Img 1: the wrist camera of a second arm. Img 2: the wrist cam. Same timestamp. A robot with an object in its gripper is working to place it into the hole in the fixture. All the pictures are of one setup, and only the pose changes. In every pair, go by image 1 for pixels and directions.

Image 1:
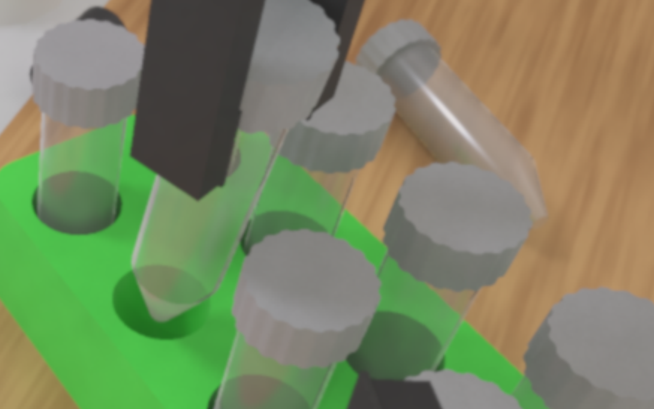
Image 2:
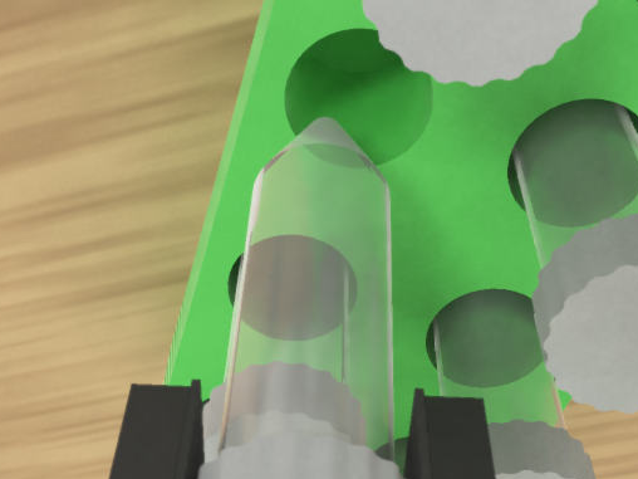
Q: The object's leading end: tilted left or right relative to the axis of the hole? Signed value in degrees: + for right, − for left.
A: -5
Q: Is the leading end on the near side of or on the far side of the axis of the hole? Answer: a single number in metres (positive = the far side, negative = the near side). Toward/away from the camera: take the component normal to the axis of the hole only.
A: -0.007
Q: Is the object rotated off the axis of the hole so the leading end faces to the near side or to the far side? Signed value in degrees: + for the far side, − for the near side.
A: 4
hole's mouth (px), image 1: [161, 301]

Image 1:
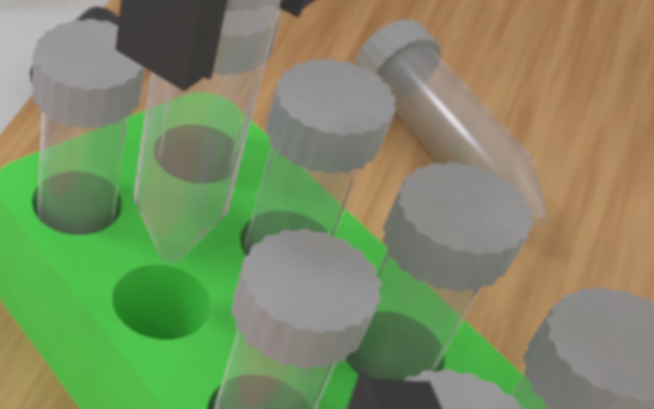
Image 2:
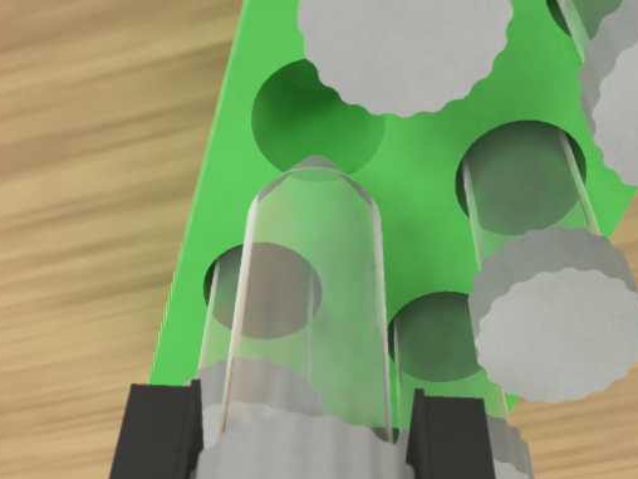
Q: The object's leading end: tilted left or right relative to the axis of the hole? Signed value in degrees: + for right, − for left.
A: 0
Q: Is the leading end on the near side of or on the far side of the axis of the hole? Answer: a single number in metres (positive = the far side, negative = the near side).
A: 0.000
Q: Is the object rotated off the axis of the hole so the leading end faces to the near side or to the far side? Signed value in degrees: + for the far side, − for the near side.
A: 0
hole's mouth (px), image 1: [161, 301]

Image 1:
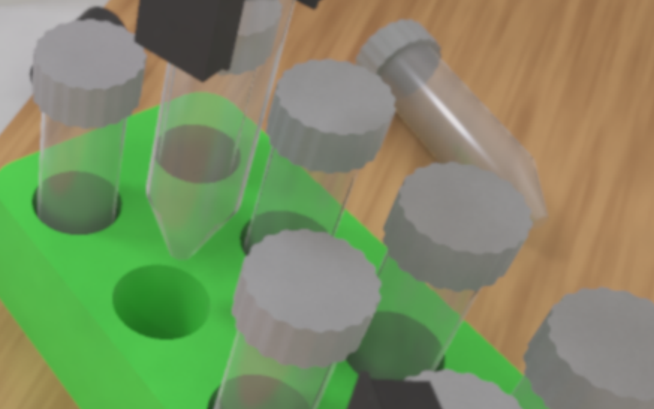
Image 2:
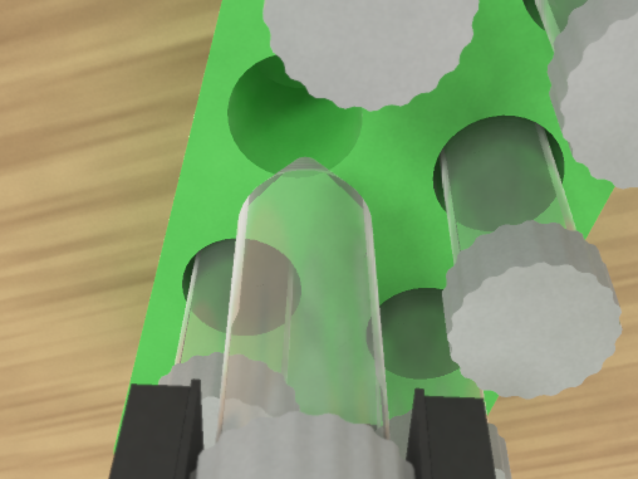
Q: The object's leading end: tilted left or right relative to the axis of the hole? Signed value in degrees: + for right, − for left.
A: 0
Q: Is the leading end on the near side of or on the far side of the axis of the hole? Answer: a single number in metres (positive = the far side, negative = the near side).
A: 0.002
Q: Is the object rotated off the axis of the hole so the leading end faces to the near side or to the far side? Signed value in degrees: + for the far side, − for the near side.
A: -1
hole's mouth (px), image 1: [161, 301]

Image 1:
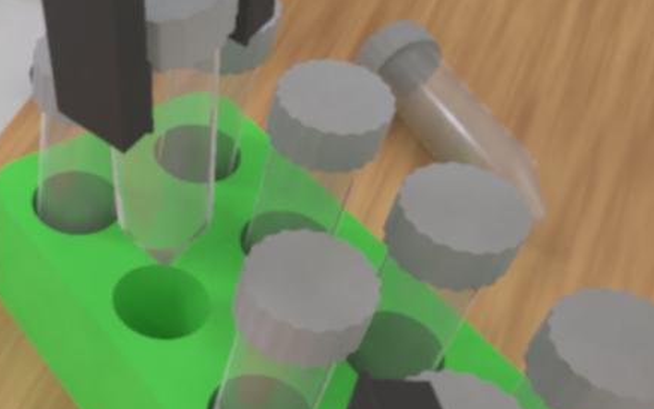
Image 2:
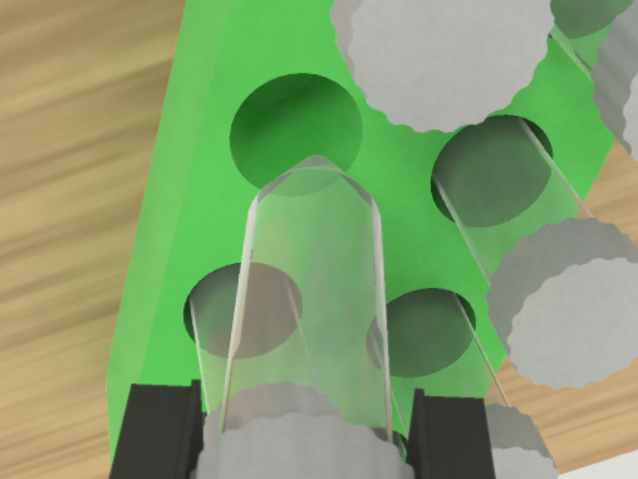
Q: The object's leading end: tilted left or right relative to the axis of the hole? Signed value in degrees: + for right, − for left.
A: 7
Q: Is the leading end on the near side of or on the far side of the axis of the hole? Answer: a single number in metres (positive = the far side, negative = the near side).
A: 0.002
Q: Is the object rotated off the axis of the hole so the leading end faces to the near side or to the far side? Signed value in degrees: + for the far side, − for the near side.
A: 10
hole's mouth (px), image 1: [161, 301]

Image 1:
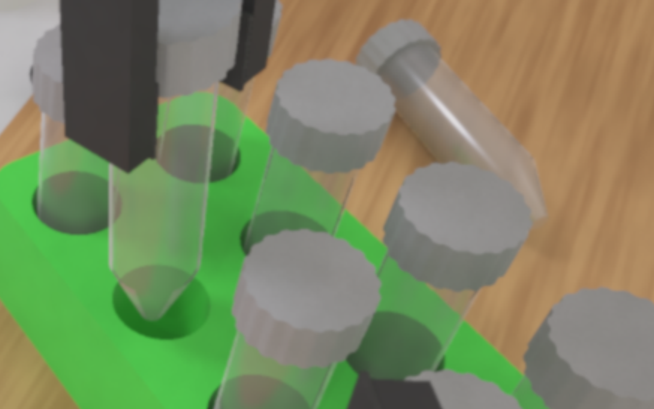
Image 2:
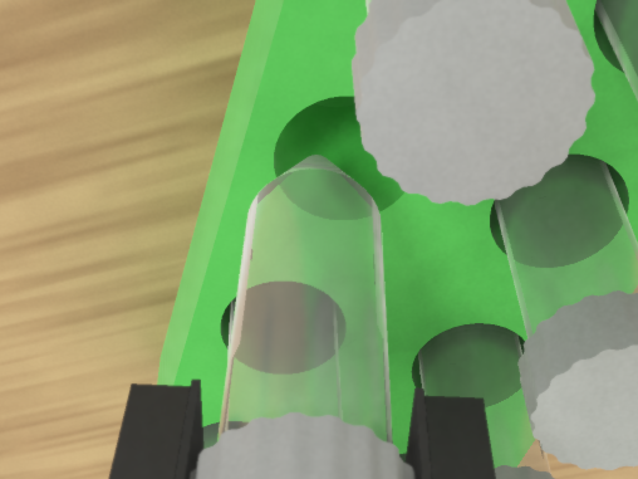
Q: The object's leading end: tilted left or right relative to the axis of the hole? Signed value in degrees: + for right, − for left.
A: 5
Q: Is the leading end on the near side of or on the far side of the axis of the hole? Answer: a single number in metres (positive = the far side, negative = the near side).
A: -0.005
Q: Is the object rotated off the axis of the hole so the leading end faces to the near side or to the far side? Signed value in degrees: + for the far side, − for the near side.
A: 0
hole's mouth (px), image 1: [161, 301]

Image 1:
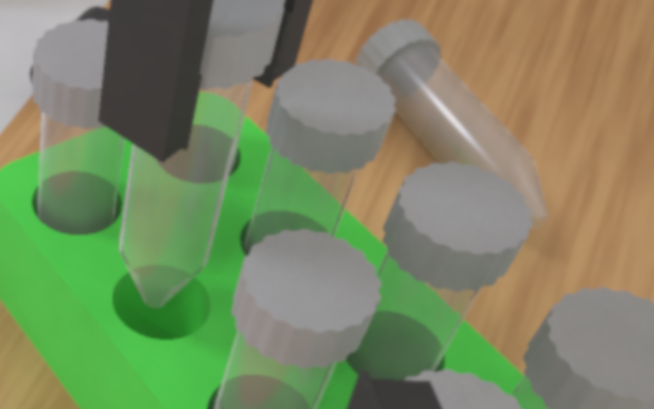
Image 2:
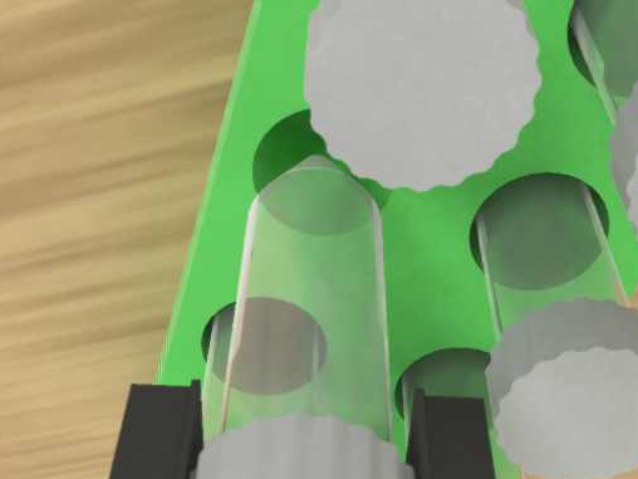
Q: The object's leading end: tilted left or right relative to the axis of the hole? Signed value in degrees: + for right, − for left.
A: 0
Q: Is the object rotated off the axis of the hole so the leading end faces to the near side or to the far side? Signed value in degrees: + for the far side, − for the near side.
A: 0
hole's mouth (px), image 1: [161, 301]
